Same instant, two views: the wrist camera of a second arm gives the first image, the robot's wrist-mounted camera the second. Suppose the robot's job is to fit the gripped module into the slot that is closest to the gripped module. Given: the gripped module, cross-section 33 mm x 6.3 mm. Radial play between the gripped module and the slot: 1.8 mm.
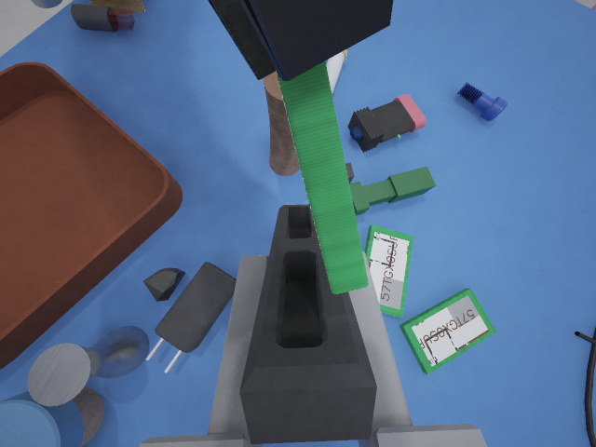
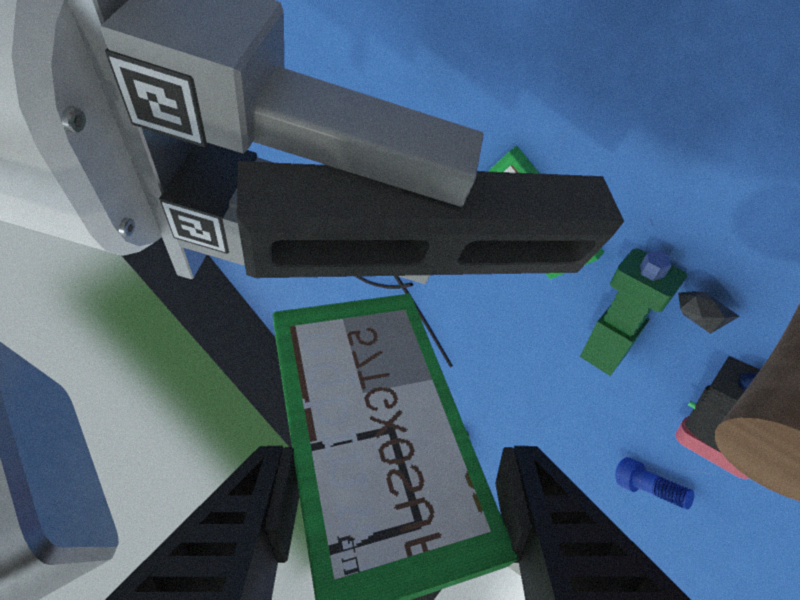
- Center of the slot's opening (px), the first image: [299, 285]
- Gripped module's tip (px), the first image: [335, 252]
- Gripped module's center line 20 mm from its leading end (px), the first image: [315, 164]
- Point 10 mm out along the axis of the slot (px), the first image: [298, 250]
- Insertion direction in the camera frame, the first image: [0.04, 0.91, 0.40]
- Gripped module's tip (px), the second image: [344, 310]
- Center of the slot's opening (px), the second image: [352, 254]
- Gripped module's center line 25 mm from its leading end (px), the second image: [369, 402]
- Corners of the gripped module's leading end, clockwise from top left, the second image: [272, 311], [411, 292], [407, 309], [274, 328]
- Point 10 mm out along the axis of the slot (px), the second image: [356, 290]
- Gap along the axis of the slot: 10.2 mm
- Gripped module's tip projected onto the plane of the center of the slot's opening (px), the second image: [340, 274]
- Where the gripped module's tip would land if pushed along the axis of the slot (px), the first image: [334, 288]

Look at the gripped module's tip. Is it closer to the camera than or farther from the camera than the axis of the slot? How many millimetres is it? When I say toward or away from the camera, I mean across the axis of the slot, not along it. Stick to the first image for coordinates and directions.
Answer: 1.4 mm closer

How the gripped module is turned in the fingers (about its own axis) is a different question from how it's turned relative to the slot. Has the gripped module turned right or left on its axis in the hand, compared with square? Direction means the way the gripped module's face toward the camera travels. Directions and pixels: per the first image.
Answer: Left

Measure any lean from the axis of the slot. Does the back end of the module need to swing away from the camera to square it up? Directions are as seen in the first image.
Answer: No

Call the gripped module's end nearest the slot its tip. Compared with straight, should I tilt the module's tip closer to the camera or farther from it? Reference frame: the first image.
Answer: Farther from the camera.

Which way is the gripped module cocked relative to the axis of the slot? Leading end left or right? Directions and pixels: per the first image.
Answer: Right

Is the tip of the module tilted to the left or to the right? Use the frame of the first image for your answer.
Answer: The tip is tilted to the right.

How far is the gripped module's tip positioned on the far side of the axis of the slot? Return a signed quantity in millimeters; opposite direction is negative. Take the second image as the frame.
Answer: 8.2

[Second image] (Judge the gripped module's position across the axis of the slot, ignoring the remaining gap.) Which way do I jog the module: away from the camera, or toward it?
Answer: toward
